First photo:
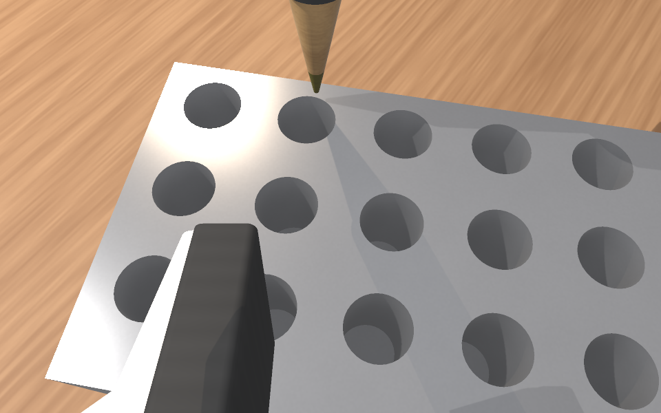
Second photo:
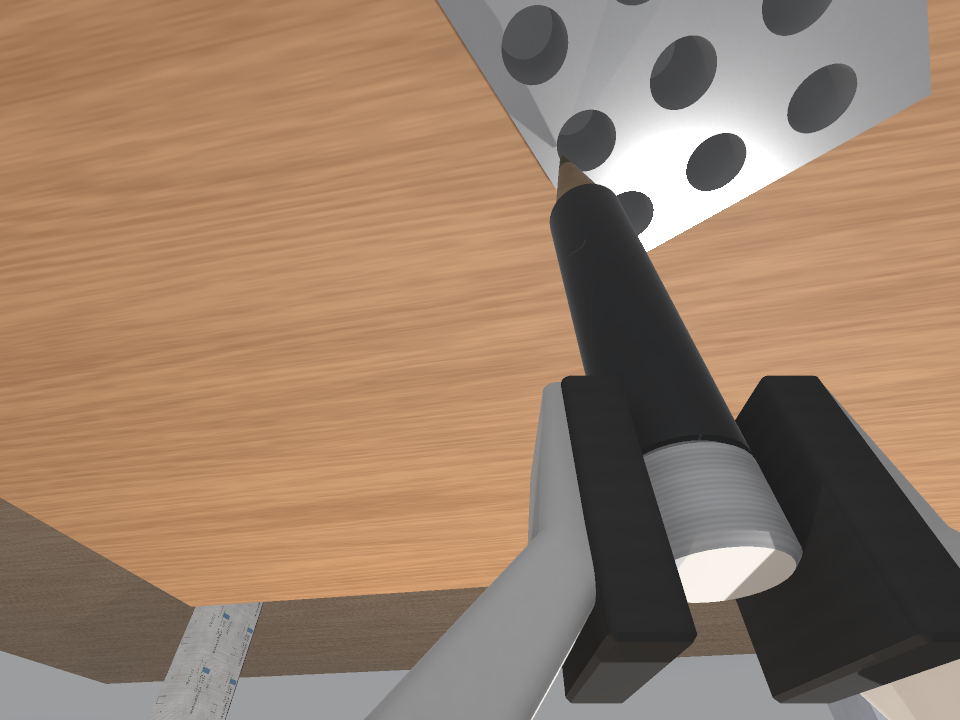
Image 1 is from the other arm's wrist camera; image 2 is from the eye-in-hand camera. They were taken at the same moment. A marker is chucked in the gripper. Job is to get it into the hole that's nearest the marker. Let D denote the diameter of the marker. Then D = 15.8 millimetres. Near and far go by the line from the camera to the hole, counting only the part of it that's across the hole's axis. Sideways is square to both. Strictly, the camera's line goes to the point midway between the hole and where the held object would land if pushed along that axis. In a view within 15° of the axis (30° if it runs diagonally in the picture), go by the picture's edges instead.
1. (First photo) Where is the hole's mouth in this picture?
(306, 119)

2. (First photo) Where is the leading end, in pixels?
(316, 91)

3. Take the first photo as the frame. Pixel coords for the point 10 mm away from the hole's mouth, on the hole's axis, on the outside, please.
(305, 96)

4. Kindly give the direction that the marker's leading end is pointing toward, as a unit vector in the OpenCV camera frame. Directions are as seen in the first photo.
[-0.02, 0.44, 0.90]

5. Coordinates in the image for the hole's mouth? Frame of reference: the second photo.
(586, 142)

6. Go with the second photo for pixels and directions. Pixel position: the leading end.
(562, 158)

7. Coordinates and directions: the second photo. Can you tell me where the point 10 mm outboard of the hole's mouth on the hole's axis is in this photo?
(592, 154)

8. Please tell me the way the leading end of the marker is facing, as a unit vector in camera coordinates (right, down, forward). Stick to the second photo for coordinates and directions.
[0.00, -0.69, 0.73]

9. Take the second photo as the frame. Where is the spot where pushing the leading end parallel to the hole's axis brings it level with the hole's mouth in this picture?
(560, 153)

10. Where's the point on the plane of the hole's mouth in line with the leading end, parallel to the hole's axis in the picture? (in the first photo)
(316, 99)

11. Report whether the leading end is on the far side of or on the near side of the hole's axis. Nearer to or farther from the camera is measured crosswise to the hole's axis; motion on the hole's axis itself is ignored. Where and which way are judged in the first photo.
far side

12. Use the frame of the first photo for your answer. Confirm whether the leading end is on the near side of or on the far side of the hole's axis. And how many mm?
6.9 mm to the far side

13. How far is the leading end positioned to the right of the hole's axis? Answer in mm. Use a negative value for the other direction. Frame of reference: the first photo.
+3.0
